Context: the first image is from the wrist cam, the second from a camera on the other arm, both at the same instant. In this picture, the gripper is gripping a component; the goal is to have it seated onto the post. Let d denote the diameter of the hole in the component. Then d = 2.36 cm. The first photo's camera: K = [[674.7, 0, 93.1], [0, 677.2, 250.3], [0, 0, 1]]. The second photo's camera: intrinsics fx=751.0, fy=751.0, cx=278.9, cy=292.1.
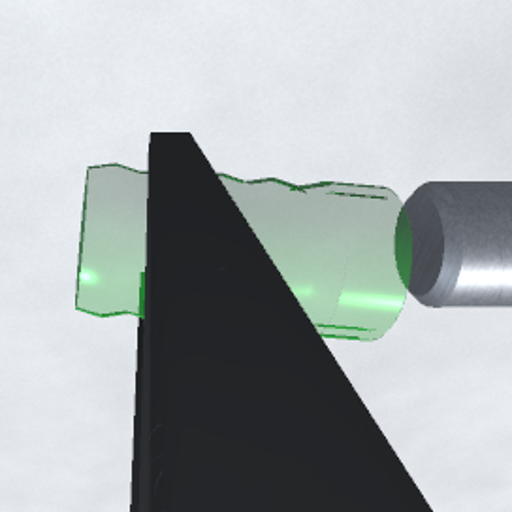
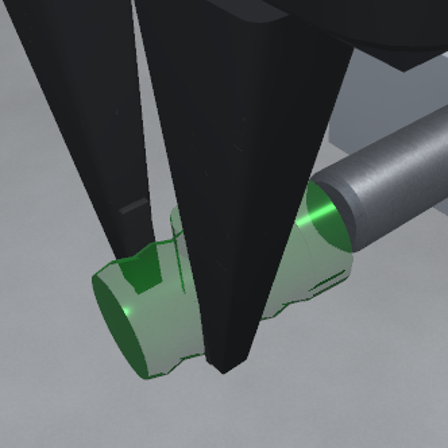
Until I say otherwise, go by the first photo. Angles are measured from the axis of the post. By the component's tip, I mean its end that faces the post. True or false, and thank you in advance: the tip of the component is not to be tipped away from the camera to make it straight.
True

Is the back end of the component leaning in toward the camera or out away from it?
toward

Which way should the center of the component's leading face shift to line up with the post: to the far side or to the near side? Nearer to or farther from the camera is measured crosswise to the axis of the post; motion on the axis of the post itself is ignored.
near side

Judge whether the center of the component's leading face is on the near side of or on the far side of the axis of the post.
far side

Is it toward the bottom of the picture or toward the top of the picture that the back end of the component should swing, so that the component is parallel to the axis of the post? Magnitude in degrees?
5 deg down

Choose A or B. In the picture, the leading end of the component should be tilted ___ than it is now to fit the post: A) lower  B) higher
B
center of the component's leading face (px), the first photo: (372, 263)
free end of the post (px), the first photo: (417, 244)
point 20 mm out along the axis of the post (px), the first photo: (302, 245)
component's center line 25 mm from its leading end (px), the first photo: (232, 251)
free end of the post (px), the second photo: (330, 215)
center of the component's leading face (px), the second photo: (317, 230)
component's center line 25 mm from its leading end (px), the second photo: (226, 274)
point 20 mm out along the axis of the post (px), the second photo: (267, 251)
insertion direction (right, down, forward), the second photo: [0.76, -0.46, 0.46]
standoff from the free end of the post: 7 mm
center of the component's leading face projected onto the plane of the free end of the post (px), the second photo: (339, 217)
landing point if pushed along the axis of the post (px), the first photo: (414, 263)

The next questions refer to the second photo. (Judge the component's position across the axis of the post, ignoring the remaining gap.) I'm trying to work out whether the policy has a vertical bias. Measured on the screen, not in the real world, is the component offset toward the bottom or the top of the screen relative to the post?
Bottom
